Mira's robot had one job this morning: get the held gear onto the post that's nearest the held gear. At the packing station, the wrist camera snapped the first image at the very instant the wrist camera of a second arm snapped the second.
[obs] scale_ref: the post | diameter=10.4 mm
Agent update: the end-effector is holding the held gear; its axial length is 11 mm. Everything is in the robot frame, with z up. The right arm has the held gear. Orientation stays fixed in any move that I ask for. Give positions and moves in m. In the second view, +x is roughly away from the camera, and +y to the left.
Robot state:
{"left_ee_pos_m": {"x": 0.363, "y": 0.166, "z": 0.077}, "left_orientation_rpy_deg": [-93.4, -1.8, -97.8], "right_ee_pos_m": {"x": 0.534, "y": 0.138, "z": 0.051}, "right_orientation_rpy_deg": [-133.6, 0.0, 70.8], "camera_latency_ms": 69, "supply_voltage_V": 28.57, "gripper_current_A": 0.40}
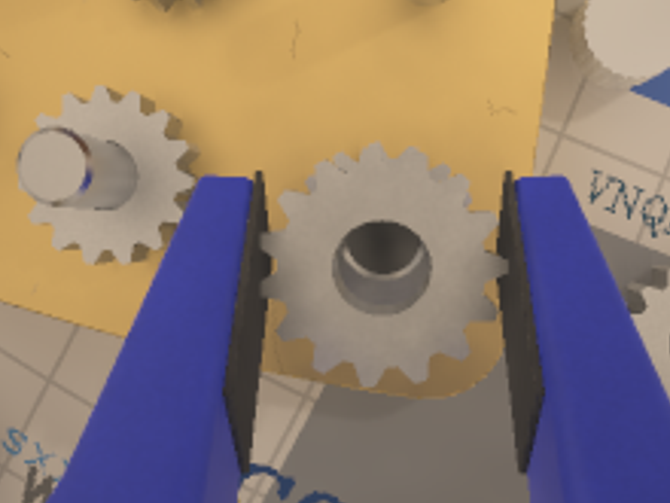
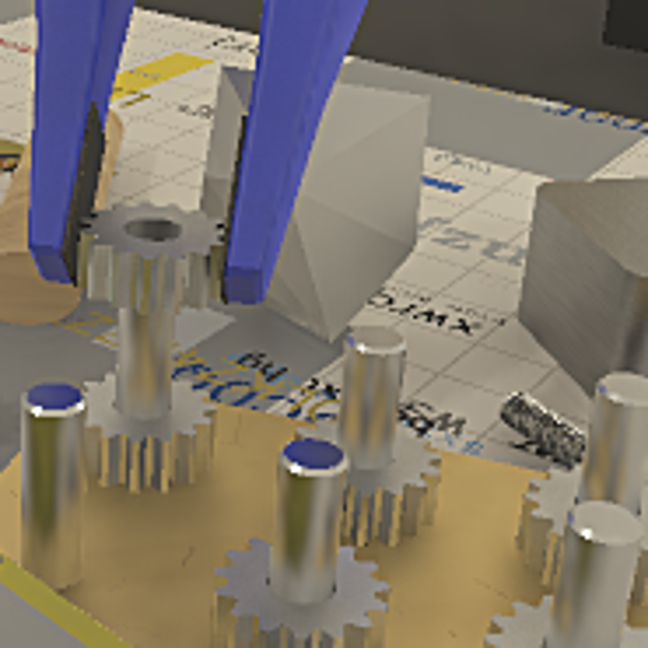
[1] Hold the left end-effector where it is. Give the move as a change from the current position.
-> {"x": 0.000, "y": 0.000, "z": 0.000}

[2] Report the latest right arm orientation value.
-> [-133.6, 0.0, 70.8]
